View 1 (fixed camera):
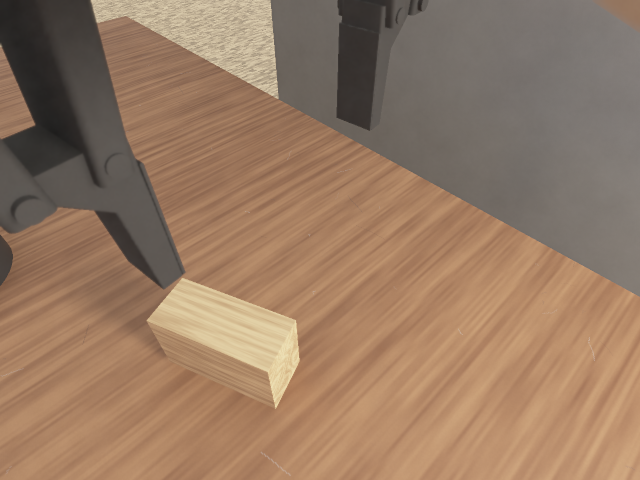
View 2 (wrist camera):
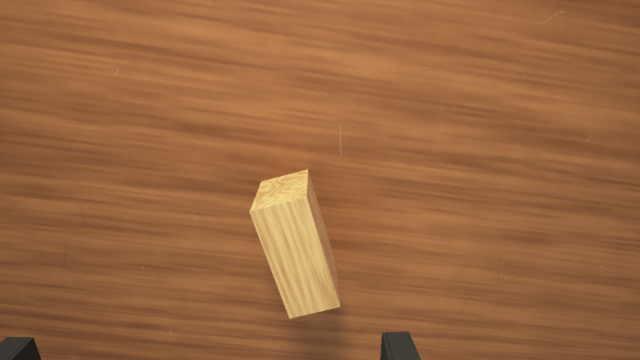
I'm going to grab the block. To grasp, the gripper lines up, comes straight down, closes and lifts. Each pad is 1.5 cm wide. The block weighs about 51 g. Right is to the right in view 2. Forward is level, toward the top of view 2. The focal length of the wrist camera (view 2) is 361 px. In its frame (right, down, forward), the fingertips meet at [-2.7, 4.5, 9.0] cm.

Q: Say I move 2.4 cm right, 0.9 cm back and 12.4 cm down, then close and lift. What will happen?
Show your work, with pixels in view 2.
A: Open fingertips: [239, 198] and [383, 197]
Their height above the table: 1.1 cm
Way in: clear.
The fingers overlap it by 3.2 cm from their tips.
Width at the pads: 3.0 cm
Once gripped, the pads press on it head-on.
Weight: about 51 g
Center of mass: [299, 241], 2.5 cm horizontally from the middle of where it's gripped
The pads can hold that.
Answer: It's held firmly, and lifts cleanly.
